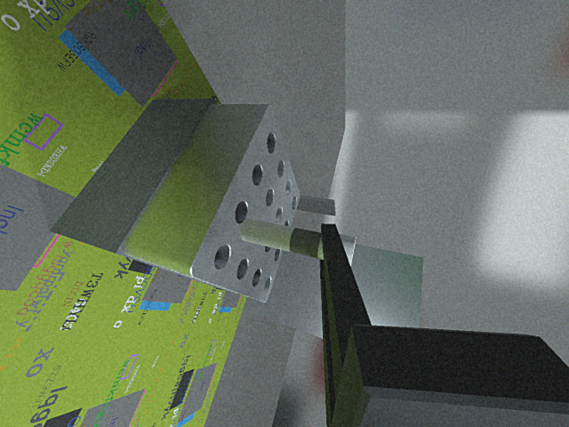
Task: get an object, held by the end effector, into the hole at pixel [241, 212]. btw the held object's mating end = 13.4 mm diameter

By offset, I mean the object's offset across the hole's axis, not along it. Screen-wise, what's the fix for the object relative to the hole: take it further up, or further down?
Take it further up on the screen.
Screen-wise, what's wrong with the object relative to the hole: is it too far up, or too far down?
It's too far down on the screen.
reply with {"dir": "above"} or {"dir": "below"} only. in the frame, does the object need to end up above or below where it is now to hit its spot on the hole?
{"dir": "above"}
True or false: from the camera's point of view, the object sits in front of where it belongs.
True
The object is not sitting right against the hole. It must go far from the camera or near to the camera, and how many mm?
Far from the camera, by 11.1 mm.
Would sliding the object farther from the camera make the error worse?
No
